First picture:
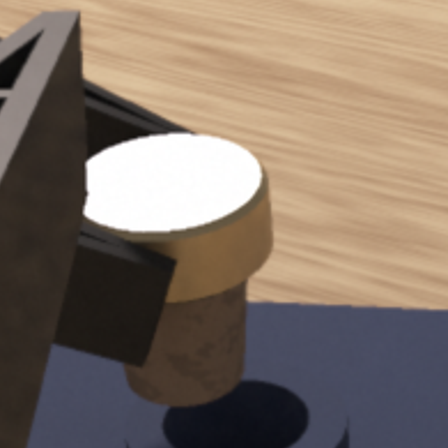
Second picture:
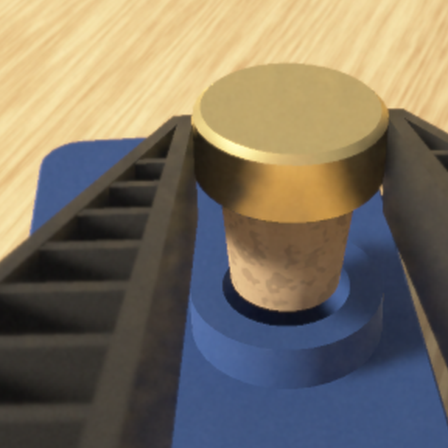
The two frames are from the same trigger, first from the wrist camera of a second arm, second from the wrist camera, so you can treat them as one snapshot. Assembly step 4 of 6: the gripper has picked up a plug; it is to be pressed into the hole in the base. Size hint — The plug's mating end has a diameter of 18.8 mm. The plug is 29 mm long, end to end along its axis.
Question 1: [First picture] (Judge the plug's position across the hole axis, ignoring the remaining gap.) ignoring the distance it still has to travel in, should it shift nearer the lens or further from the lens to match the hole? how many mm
nearer the lens, 2.3 mm
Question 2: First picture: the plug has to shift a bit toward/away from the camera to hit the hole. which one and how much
toward, 2.3 mm
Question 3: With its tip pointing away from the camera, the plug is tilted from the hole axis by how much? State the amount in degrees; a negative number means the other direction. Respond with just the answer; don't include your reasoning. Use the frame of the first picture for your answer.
1.8
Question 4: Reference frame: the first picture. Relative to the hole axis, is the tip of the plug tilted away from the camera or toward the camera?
Away
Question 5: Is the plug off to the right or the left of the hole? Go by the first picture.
It's off to the left.
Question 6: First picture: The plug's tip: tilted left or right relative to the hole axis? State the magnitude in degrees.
Right, 0.6°
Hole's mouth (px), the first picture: [235, 420]
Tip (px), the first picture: [185, 371]
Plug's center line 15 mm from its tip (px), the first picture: [175, 274]
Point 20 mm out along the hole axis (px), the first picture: [225, 290]
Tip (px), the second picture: [285, 275]
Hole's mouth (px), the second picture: [285, 284]
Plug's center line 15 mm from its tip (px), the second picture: [287, 191]
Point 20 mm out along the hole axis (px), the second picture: [284, 177]
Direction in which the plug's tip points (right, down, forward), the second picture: [0.01, 0.85, 0.52]
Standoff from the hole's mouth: 6.9 mm
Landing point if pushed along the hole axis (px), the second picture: [285, 311]
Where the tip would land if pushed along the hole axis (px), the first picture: [189, 414]
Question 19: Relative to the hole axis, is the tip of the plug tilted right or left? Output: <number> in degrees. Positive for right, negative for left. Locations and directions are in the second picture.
-1.9
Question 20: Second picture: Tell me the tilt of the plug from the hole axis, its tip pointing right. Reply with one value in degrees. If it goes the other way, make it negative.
-1.9
